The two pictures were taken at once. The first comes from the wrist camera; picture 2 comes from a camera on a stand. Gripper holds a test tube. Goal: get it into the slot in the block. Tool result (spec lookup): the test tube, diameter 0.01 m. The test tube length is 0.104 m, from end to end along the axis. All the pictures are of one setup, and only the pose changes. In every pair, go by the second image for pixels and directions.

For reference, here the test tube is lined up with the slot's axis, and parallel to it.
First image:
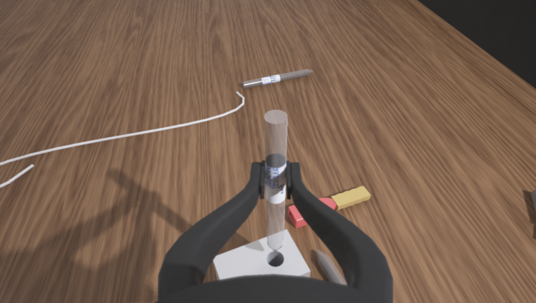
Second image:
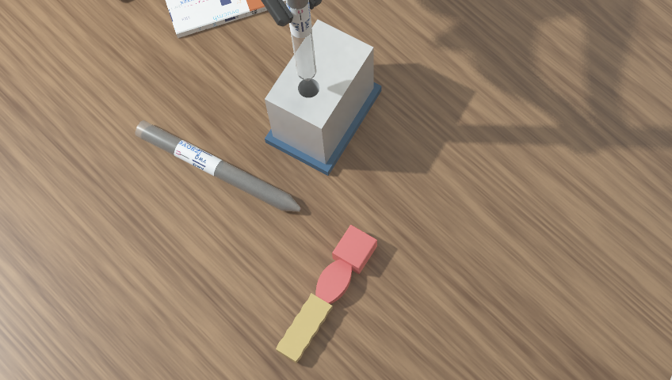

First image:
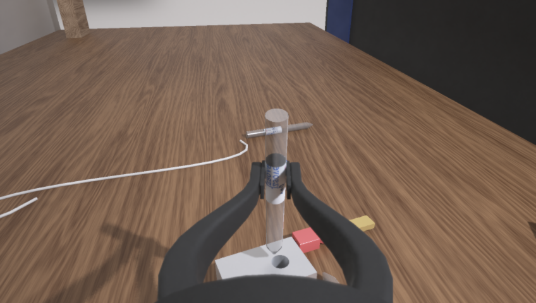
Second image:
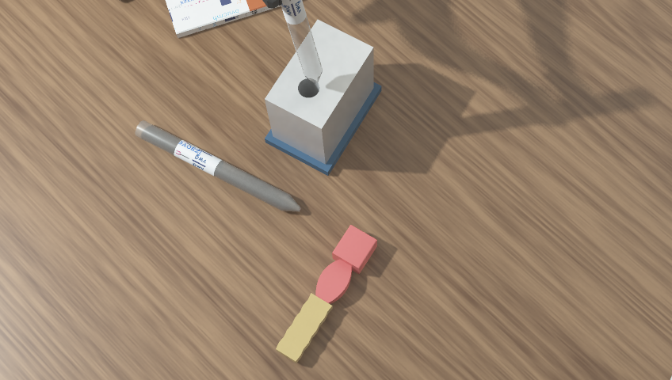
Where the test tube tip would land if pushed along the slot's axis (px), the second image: (316, 86)
